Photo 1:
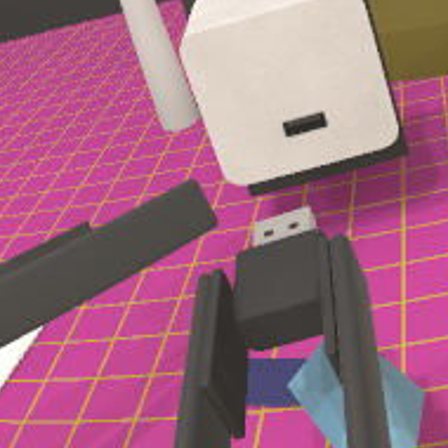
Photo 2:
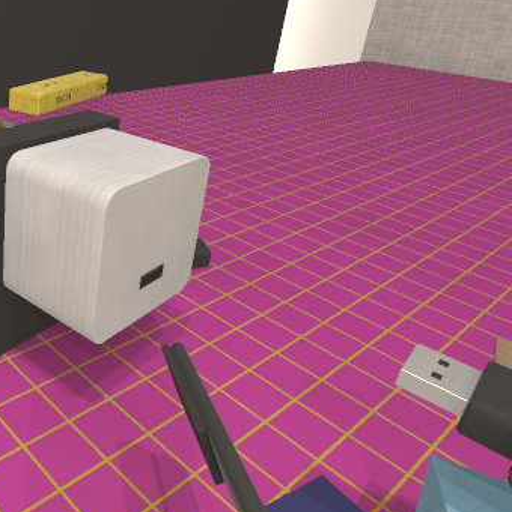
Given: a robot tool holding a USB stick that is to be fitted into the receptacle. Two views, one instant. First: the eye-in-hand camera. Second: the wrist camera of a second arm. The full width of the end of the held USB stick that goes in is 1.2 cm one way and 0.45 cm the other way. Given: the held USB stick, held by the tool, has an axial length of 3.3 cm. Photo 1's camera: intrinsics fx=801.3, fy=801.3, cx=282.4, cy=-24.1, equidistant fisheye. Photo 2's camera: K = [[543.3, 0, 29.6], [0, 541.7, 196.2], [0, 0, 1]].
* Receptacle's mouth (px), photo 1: (304, 124)
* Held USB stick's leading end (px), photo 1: (285, 222)
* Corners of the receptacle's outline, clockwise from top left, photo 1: (281, 123), (323, 111), (327, 126), (286, 137)
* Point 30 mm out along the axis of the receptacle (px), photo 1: (309, 175)
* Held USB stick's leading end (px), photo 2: (406, 363)
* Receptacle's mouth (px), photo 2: (151, 276)
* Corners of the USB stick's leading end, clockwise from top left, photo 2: (417, 342), (411, 357), (393, 384), (400, 368)
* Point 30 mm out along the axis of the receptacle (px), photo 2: (242, 320)
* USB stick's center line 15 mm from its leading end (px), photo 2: (490, 403)
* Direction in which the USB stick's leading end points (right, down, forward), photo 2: [-0.68, -0.34, 0.65]
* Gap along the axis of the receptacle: 0.0672 m
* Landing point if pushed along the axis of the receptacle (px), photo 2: (149, 248)
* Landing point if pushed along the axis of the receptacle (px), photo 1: (281, 93)

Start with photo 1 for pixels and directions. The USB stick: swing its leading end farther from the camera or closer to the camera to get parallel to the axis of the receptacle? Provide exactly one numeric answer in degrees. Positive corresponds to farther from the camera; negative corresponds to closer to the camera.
1

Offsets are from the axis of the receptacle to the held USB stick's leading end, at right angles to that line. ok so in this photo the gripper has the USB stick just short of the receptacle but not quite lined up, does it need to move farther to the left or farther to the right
farther to the right

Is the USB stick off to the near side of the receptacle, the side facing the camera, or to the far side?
near

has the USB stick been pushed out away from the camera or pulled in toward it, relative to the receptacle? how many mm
pulled in toward the camera, 10.0 mm
